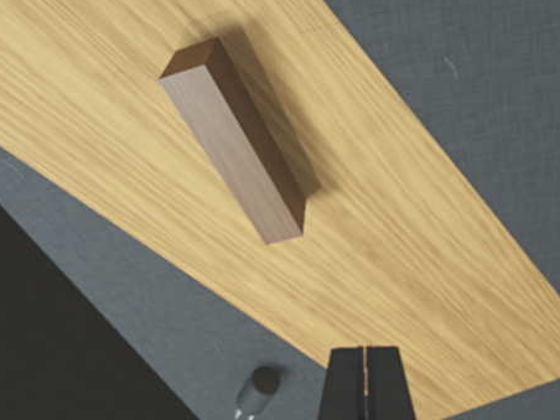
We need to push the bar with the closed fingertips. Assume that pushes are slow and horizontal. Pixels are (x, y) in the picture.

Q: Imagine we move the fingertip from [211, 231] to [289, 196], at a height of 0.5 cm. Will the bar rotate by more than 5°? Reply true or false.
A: true
